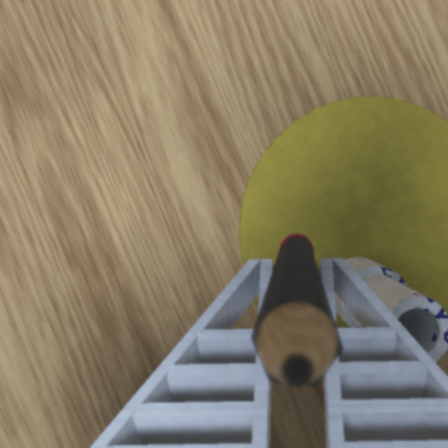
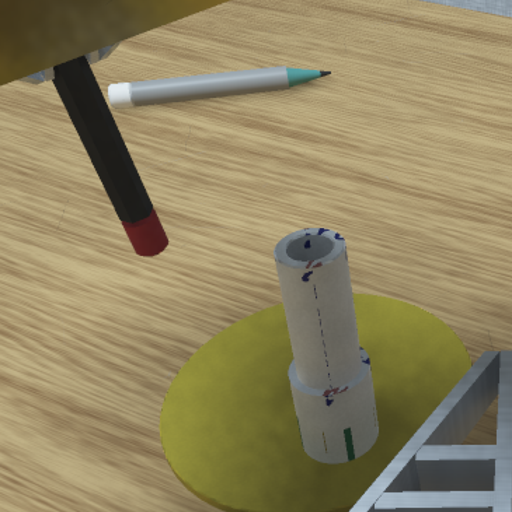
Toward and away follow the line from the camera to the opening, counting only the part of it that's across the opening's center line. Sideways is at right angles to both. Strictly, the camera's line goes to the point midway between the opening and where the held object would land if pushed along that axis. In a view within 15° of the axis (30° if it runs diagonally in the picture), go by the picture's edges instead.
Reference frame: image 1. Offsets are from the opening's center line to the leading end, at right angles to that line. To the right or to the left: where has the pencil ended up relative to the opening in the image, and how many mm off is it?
To the left, 27.2 mm

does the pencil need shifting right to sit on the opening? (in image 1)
yes

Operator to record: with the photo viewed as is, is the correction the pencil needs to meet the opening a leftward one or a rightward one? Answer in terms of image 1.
Rightward

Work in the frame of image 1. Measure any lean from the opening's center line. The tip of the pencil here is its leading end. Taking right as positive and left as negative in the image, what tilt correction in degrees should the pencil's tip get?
-7°

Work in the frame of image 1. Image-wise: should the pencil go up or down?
Down
